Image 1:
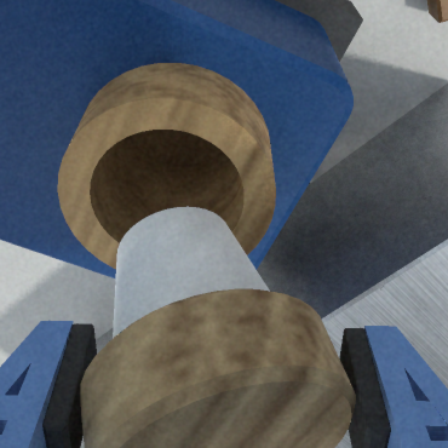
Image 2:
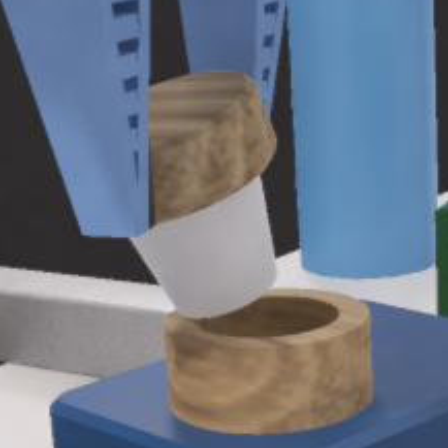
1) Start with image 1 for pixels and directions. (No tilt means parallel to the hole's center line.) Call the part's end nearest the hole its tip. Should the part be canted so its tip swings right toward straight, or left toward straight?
Right
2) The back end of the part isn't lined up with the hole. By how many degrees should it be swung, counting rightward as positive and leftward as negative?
-17.0°
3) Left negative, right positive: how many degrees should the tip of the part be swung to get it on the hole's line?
17.0°
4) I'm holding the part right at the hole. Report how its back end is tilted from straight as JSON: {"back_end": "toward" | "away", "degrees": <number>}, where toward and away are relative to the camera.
{"back_end": "away", "degrees": 8.8}
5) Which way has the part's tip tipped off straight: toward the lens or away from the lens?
Toward the lens, by 8.8°.
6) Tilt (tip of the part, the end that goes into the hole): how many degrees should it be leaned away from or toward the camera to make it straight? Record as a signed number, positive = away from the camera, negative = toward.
8.8°
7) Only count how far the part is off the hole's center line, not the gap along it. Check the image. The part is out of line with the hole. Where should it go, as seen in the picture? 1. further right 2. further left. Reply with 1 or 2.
2
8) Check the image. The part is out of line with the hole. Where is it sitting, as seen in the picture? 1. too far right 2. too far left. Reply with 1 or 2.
1
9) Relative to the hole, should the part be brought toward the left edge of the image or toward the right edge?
It should be brought toward the left edge.
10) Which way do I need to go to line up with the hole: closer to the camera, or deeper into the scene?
Closer to the camera.
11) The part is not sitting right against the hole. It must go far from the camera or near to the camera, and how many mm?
Near to the camera, by 5.4 mm.
